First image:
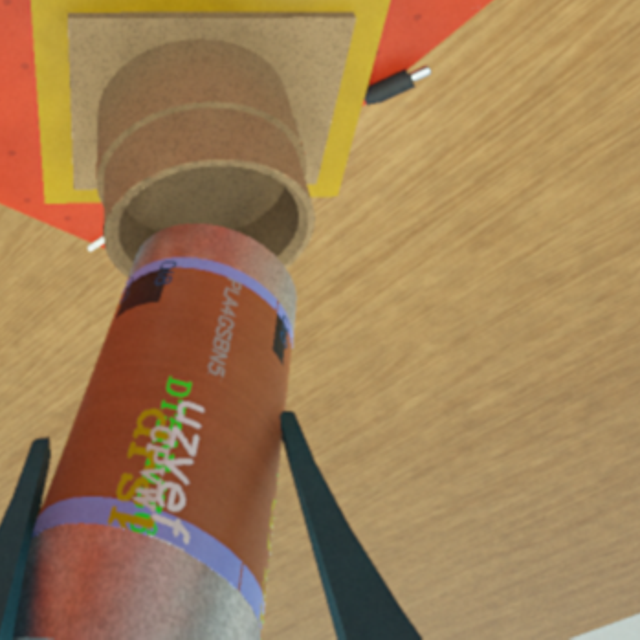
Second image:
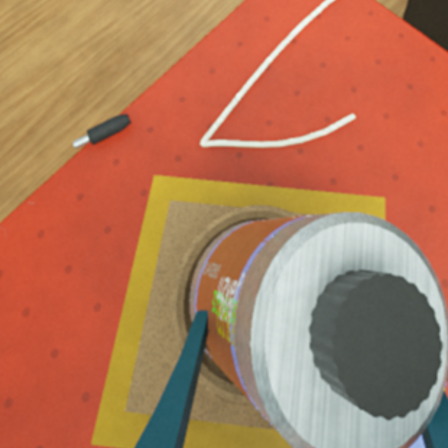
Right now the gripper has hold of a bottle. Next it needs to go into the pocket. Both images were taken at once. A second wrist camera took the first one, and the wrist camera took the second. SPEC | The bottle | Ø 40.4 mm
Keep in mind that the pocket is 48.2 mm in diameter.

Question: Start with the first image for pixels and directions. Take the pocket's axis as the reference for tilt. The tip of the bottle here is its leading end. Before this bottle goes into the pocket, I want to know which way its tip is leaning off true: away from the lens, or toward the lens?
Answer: Away from the lens

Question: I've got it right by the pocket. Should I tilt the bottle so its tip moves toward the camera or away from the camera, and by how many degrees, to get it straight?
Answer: Tip toward the camera, 10°

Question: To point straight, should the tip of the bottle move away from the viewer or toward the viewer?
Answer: toward

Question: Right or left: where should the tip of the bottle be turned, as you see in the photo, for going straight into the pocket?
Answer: left
